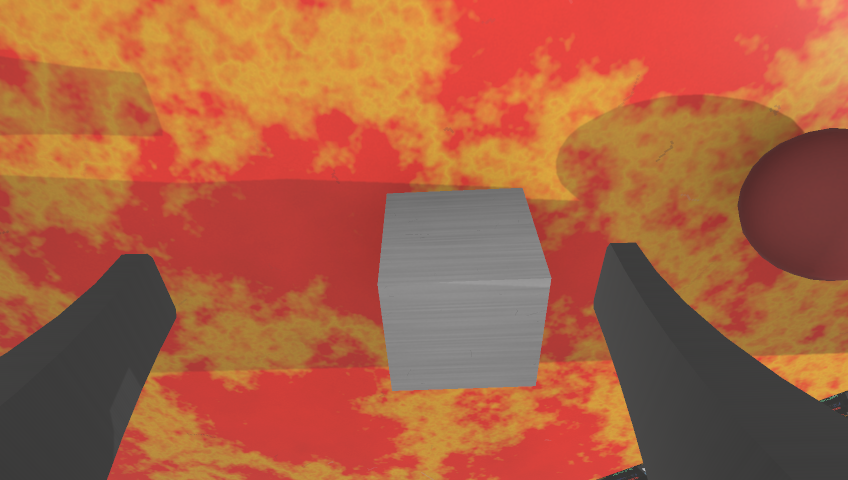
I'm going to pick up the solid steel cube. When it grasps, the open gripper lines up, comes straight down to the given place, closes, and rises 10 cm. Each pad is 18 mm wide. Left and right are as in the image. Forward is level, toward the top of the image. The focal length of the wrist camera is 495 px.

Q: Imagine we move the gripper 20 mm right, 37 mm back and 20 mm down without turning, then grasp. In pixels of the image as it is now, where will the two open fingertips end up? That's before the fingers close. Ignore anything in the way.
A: [302, 333] and [619, 326]

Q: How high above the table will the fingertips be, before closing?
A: 49 mm

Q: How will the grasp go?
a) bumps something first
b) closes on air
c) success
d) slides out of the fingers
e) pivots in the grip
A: b
